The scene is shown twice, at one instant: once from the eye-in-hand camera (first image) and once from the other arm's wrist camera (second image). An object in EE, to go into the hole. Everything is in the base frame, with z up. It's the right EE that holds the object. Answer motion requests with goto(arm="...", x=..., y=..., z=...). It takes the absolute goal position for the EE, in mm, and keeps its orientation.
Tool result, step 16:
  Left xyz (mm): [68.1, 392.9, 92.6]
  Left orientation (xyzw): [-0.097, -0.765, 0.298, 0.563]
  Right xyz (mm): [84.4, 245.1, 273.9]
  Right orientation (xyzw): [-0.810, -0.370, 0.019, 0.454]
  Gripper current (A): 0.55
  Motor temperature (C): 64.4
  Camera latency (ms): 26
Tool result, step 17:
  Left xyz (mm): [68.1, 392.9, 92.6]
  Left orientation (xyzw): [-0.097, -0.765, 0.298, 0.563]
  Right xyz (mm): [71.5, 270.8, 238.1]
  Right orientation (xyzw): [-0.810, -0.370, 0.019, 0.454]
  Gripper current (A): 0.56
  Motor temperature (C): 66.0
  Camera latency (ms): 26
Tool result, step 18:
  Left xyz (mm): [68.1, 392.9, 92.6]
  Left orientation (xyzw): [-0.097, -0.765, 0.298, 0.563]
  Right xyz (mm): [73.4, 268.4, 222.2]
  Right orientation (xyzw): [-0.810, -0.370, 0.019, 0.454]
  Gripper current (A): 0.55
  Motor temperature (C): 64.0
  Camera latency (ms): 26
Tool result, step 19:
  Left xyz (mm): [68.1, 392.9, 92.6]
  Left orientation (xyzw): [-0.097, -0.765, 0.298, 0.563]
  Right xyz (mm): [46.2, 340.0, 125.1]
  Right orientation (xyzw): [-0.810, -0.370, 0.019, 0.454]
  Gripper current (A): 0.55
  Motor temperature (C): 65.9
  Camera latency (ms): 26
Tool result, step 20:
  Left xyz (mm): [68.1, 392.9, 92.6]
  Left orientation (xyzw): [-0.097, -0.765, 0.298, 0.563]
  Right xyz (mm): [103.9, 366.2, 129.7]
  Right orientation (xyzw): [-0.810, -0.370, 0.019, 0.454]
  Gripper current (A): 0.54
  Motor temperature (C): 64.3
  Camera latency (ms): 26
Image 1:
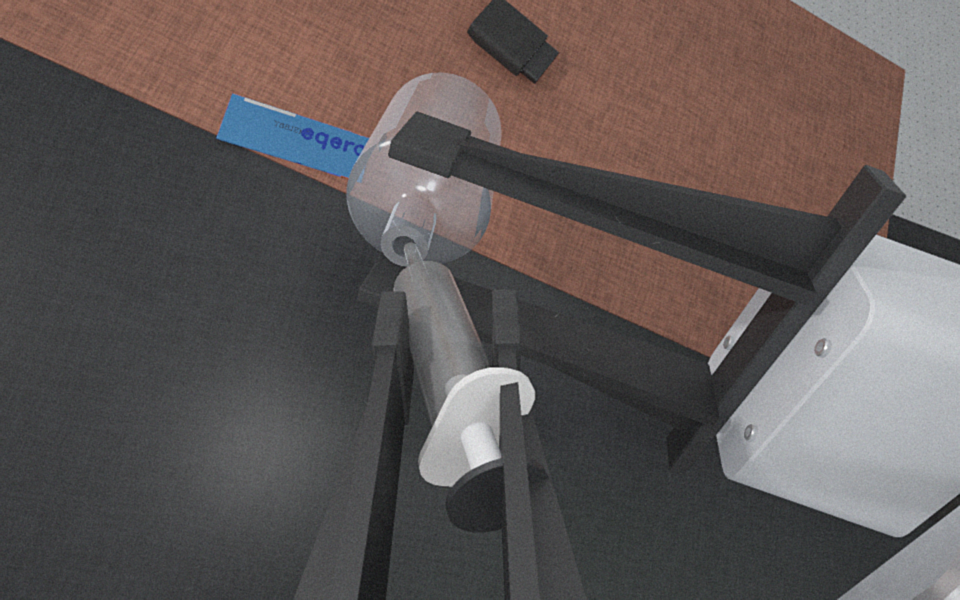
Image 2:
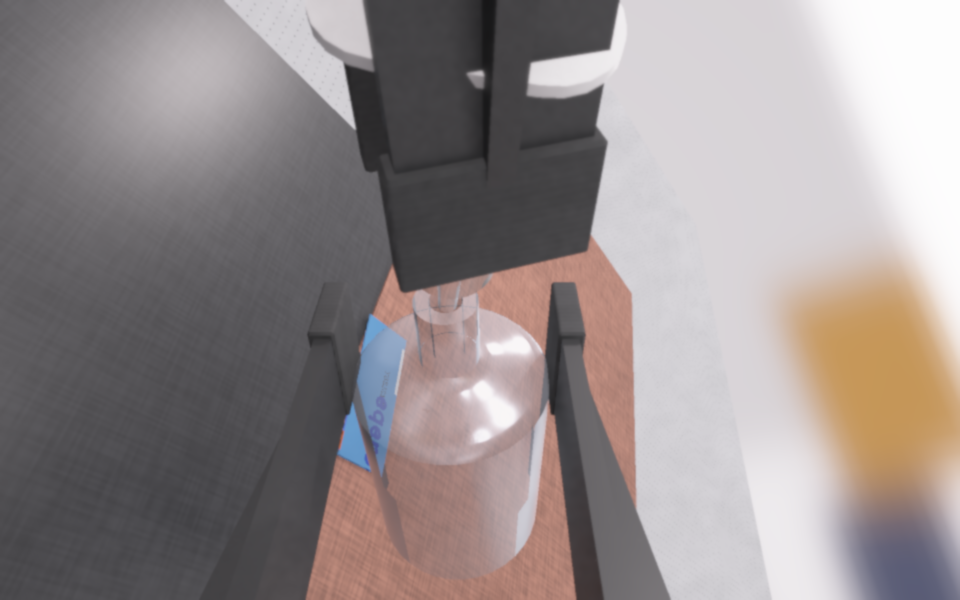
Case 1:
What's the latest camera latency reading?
26 ms

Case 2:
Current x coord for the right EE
103.9
